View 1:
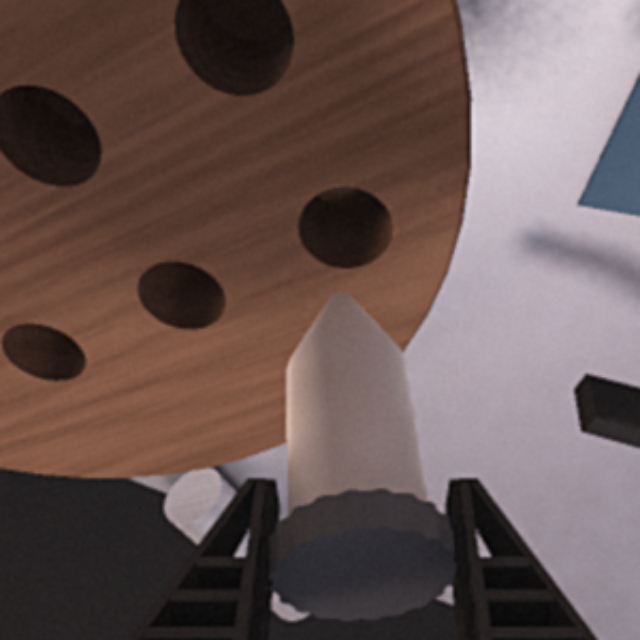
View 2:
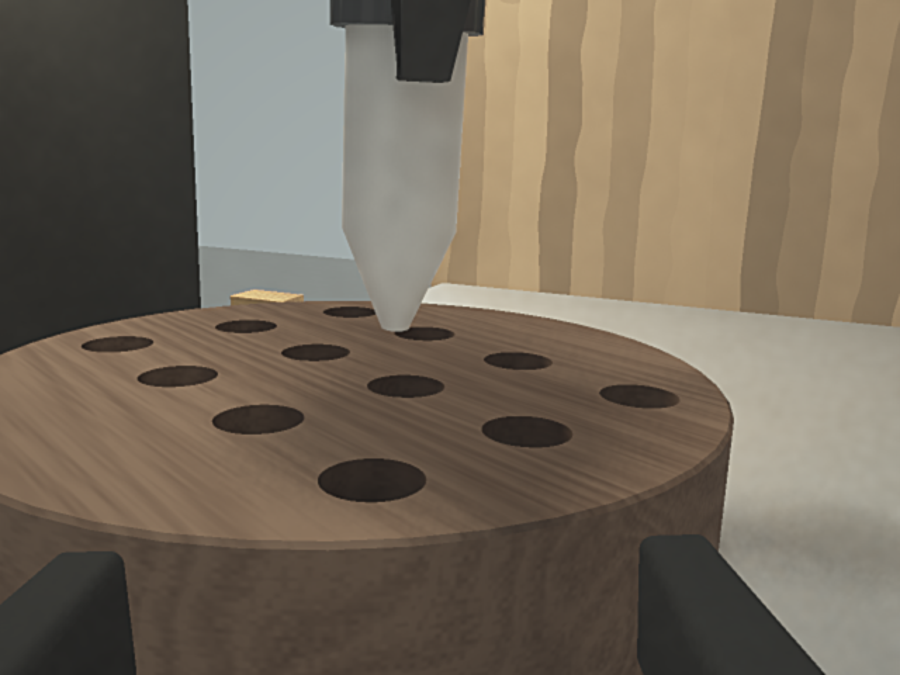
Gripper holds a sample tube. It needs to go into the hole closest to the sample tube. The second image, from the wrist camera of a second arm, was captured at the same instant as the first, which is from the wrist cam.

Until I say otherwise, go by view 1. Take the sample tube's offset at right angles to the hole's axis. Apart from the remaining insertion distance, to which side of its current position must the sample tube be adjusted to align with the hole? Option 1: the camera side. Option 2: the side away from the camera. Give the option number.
2

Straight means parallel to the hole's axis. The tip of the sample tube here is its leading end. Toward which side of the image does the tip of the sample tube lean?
Left
